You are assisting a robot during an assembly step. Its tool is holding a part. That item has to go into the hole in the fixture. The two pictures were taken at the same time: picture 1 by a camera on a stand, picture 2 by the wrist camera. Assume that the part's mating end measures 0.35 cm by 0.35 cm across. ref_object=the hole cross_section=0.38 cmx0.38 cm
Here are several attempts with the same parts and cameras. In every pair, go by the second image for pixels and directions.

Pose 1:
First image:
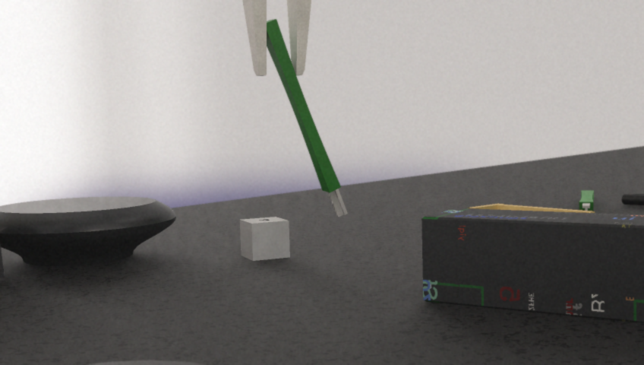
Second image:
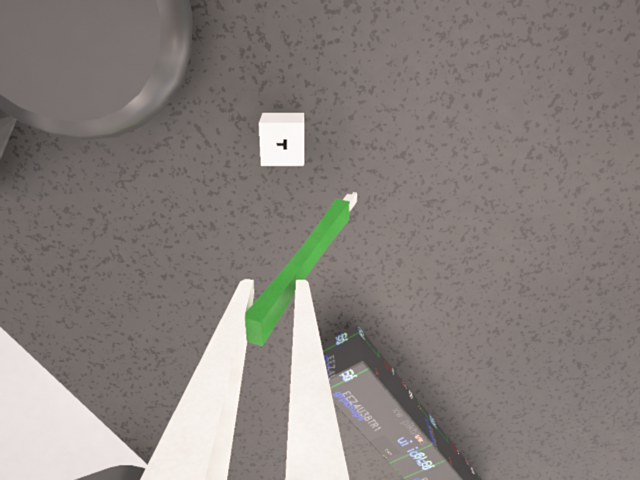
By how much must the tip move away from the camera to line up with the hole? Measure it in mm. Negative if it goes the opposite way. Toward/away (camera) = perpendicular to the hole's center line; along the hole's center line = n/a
-19.3
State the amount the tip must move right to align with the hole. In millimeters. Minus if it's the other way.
-23.4
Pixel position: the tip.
(352, 196)
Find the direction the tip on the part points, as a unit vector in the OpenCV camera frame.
[0.35, -0.48, 0.80]
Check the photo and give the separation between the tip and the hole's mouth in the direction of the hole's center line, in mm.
1.9 mm

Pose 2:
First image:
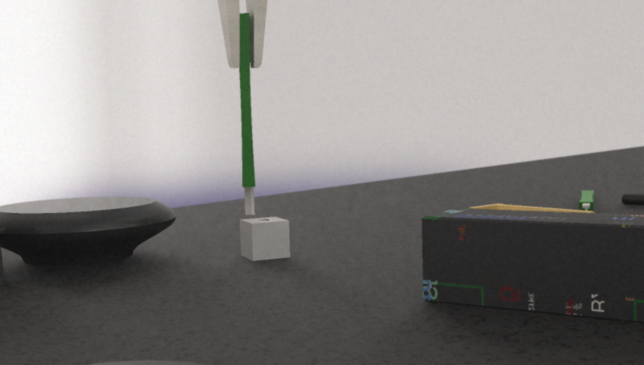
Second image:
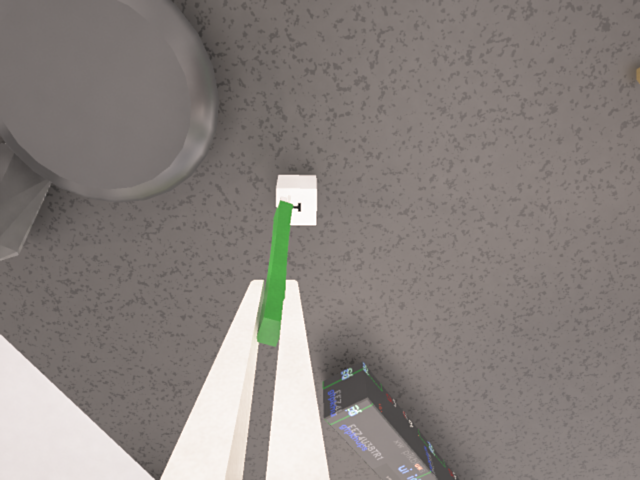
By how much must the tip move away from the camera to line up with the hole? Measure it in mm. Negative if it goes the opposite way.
4.0
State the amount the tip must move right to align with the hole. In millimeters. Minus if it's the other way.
4.5
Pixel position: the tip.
(285, 198)
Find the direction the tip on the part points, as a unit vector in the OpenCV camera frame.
[-0.02, -0.47, 0.88]
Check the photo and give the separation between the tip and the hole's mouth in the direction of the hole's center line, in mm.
2.0 mm
